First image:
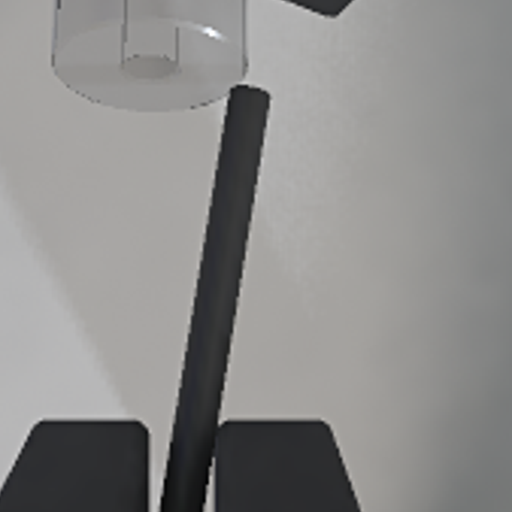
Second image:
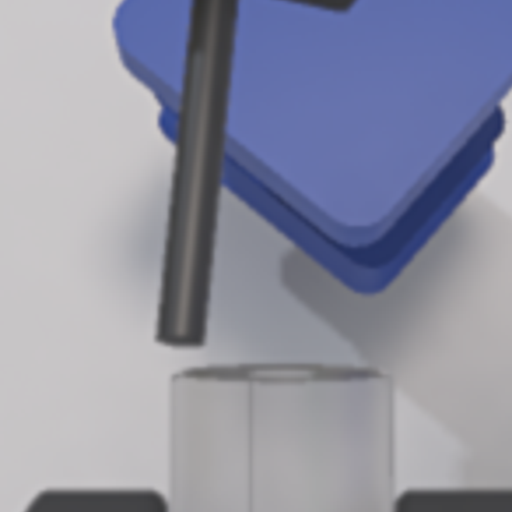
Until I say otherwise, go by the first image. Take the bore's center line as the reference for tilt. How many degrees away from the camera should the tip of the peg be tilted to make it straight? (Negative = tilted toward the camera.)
5°
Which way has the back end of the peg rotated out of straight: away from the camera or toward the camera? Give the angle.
Away from the camera, 5°
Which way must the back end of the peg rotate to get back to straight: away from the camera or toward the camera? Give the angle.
Toward the camera, 5°
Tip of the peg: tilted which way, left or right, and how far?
9° to the right
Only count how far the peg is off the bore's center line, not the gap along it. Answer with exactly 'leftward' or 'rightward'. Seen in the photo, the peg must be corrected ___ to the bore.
leftward
